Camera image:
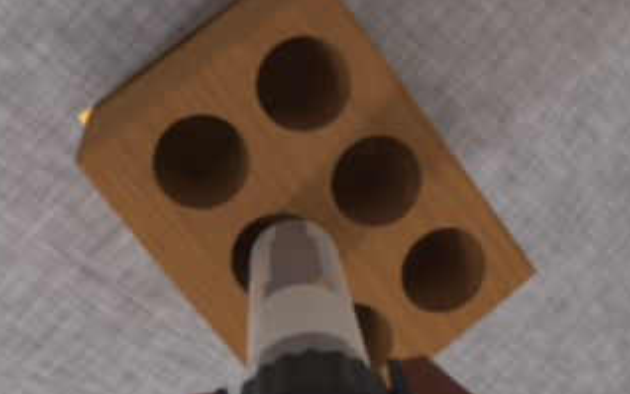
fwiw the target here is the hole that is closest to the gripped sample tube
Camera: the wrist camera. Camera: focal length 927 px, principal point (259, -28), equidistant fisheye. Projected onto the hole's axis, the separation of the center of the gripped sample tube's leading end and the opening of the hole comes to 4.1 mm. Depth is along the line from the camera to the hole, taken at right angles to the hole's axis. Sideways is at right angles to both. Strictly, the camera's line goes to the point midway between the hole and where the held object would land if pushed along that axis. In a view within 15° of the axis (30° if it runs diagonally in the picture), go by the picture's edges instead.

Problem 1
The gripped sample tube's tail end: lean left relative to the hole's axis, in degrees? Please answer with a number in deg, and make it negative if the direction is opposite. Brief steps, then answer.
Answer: Tip at (294, 260)
50 mm back along its center line: (304, 342)
If it were straight, that would be at (343, 337)
The difference has a component of 35.9 px left
At about 5.5 px/mm, that's 35.9 / 5.5 = 6.5 mm
Its tail end leans asin(6.5 / 50) = 7° that way, so its tip points right
Final answer: 7
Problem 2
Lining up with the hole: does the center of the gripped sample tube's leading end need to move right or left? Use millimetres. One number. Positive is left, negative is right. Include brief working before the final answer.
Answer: Tip at (294, 260), hole at (277, 258)
Gap along the axis ≈ 4.1 mm
Pushed straight in, it lands at (291, 255)
Its miss has a component of 13.2 px right
Scale that way ≈ 4.22 px/mm
Offset = 13.2 / 4.22 = 3.1 mm
Final answer: 3.1
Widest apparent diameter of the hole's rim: 95 px
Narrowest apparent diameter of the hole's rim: 88 px
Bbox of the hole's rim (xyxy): [230, 212, 324, 302]
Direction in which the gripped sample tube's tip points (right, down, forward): [0.00, 0.00, 1.00]
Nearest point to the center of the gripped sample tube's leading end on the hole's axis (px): (280, 263)
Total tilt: 8°
